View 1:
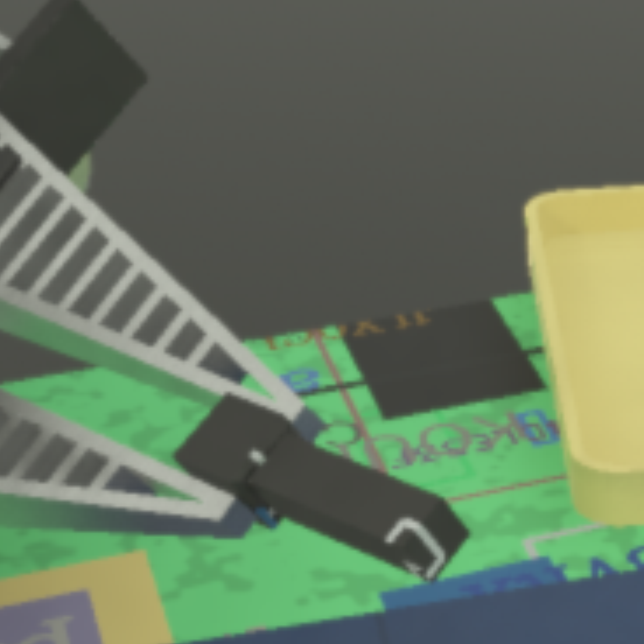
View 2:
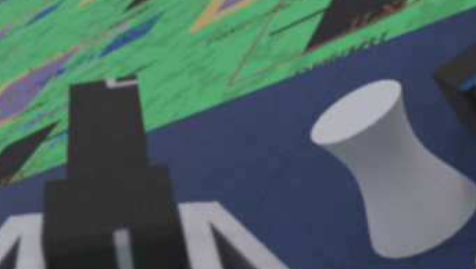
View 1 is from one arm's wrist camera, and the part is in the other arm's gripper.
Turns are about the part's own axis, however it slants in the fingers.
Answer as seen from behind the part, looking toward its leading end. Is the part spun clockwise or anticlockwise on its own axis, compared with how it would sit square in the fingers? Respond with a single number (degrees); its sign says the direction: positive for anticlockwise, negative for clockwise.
+5
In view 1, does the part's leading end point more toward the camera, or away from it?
Toward
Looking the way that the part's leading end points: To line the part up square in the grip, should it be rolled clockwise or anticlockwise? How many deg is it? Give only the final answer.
Clockwise, 5 deg
